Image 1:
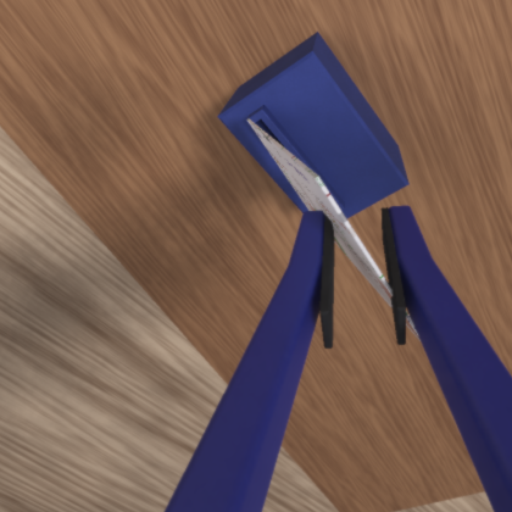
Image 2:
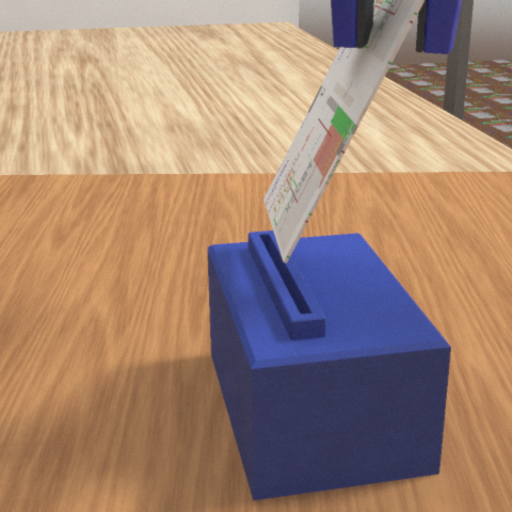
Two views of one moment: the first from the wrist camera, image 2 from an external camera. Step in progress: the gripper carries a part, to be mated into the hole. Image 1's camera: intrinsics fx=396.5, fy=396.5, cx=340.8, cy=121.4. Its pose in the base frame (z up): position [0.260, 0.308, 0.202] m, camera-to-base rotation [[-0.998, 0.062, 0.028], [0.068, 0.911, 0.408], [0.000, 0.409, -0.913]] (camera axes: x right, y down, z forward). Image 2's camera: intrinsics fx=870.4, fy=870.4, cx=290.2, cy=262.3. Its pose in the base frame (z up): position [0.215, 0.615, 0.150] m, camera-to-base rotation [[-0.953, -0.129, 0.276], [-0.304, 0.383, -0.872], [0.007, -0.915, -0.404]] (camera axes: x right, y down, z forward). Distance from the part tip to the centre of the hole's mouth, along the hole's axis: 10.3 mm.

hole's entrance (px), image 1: (297, 167)
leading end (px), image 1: (283, 171)
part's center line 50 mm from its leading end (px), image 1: (323, 213)
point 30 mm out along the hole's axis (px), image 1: (289, 208)
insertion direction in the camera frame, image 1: [0.00, -0.41, 0.91]
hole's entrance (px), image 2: (283, 270)
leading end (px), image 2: (273, 228)
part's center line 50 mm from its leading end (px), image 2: (354, 71)
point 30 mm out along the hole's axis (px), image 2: (283, 170)
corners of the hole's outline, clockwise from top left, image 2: (258, 234), (268, 233), (312, 313), (300, 314)
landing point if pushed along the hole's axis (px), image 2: (273, 261)
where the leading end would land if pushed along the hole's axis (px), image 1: (286, 159)

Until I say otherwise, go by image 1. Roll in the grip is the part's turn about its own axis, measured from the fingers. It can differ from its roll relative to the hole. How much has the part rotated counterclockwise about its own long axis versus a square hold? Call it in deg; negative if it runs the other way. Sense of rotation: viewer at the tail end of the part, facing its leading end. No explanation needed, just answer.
+27.2

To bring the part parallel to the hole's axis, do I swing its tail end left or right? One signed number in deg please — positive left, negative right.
+18.0

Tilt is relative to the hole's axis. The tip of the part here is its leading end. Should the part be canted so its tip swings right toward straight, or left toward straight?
Right

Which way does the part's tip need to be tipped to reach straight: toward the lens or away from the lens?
Toward the lens, by 20.1°.

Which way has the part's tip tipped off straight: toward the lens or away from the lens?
Away from the lens, by 20.1°.

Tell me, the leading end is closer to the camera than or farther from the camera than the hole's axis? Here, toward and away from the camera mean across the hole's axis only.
closer

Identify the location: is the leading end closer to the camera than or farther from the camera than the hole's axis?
closer

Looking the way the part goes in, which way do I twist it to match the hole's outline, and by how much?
Counterclockwise, 6.2°

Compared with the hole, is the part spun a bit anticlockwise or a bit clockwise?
clockwise
